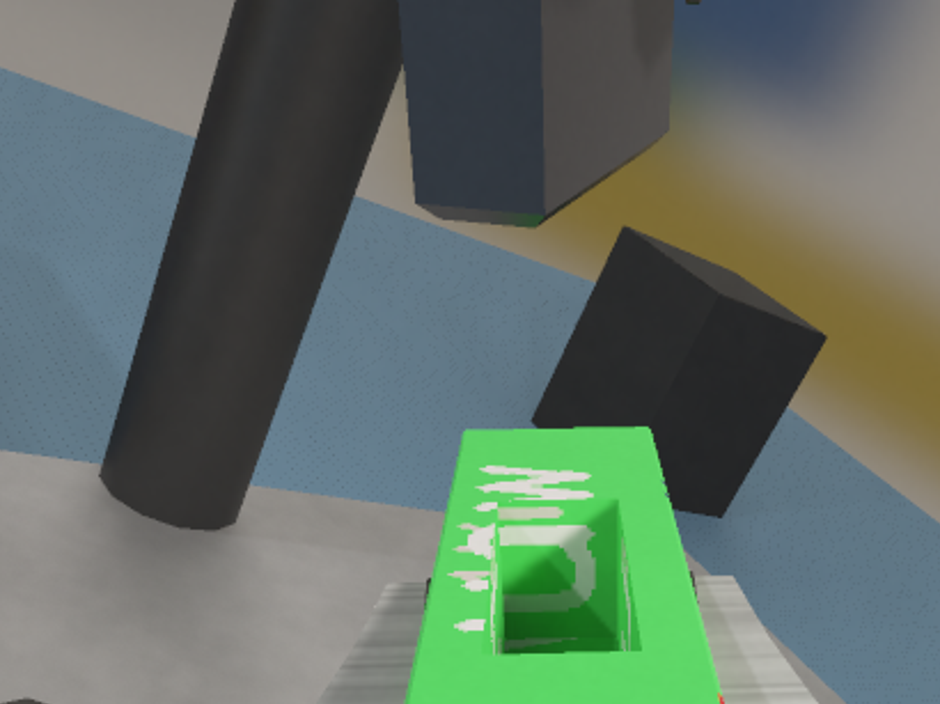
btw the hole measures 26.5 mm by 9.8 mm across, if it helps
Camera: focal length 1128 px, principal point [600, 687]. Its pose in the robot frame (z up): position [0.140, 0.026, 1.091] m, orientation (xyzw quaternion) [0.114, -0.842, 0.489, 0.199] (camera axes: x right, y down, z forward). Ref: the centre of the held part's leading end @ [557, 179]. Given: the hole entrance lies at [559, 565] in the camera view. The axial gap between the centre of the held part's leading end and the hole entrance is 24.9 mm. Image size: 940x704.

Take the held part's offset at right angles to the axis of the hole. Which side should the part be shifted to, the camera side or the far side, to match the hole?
The camera side, 0.8 mm.
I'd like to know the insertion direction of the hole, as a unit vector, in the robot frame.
[-0.45, 0.00, -0.89]
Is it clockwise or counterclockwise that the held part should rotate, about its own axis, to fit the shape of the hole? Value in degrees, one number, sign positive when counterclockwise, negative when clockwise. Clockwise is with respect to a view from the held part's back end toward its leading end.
20
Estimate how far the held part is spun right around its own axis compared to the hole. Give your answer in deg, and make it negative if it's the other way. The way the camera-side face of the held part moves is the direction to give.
-20
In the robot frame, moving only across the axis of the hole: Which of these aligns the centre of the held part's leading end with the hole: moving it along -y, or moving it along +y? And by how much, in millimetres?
+y, 0.8 mm
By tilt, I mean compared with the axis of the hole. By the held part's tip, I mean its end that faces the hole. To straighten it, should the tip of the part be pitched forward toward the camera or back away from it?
The tip should be pitched forward toward the camera.
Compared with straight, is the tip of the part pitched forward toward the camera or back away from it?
The tip is pitched back away from the camera.
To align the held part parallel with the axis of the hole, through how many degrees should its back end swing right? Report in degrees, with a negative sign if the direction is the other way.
-1
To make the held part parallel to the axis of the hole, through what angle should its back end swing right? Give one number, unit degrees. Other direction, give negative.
-1
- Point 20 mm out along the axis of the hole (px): [551, 266]
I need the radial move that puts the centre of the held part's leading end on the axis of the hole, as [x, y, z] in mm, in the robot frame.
[0.4, 0.8, -0.2]
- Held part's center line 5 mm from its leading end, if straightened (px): [555, 85]
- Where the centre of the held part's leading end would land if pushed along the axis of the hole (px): [566, 560]
